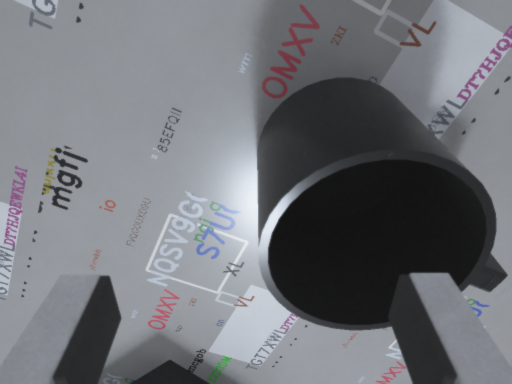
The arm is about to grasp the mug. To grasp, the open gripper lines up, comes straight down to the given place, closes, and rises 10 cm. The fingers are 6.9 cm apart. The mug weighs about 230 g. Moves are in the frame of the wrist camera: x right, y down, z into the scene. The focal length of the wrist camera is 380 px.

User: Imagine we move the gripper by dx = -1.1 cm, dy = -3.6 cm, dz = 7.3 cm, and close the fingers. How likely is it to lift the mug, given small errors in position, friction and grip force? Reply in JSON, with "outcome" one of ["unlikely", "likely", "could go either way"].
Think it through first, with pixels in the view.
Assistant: Open fingertips: (152, 169) and (308, 169)
Their height above the table: 4.3 cm
Way in: clear.
The fingers overlap it by 3.9 cm from their tips.
Width at the pads: 0.6 cm
Once gripped, the pads press on it about 10° from head-on.
Weight: about 230 g
Center of mass: (357, 191), 4.7 cm horizontally from the middle of where it's gripped
The pads can hold that.
Answer: {"outcome": "likely"}

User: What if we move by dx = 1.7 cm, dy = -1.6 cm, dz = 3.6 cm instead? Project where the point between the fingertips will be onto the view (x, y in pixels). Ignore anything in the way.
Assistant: (305, 221)
